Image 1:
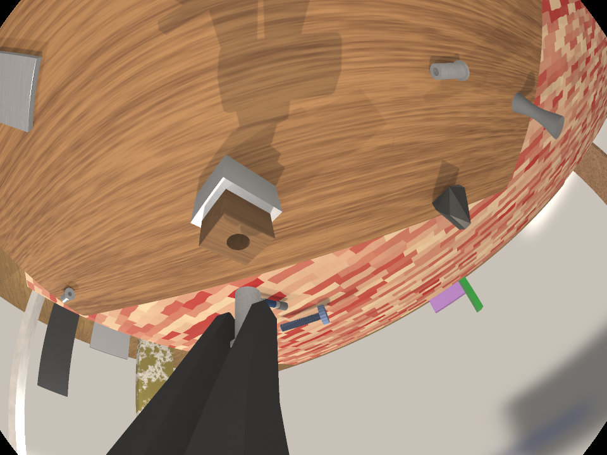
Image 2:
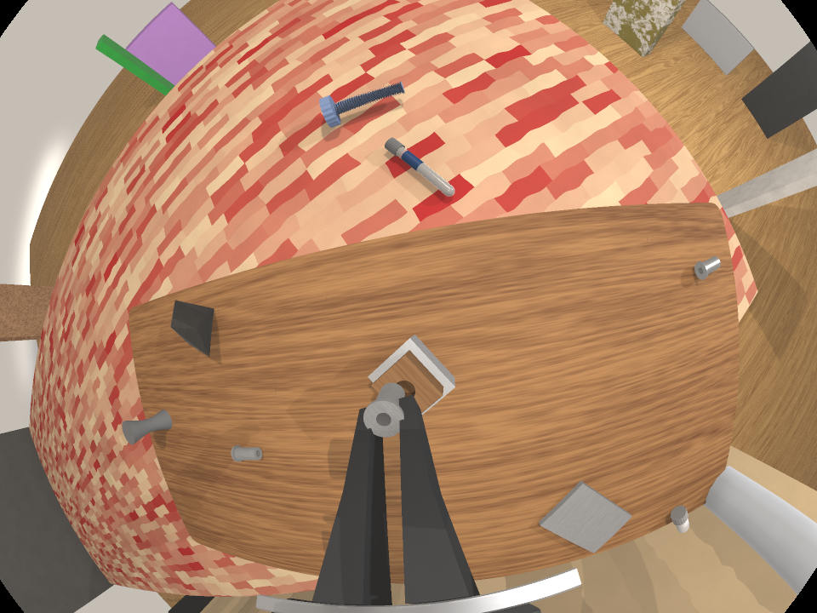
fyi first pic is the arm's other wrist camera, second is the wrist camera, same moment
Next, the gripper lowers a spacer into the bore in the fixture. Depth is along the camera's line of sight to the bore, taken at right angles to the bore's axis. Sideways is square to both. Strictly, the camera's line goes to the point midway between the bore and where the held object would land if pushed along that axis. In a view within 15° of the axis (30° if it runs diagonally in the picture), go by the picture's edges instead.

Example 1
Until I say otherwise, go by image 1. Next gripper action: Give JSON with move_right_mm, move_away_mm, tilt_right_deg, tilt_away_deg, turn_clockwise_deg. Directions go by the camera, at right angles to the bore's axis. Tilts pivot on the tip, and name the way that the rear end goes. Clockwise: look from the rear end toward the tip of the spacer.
{"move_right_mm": -2.7, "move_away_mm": -5.6, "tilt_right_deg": 4, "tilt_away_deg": 5, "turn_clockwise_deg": 0}
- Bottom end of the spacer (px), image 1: (247, 293)
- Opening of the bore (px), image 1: (238, 242)
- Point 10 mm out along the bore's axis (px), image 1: (239, 256)
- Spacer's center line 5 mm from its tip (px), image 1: (248, 302)
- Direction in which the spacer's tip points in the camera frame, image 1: [-0.16, -0.63, 0.76]
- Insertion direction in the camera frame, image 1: [-0.23, -0.69, 0.69]
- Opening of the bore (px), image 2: (404, 391)
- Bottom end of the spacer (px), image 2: (392, 394)
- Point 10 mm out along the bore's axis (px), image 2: (401, 395)
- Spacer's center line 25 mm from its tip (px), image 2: (384, 416)
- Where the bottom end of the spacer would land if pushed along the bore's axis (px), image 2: (401, 380)
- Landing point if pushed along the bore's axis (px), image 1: (243, 249)
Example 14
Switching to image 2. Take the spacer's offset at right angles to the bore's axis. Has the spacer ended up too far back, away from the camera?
No
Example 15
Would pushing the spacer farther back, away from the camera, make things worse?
No
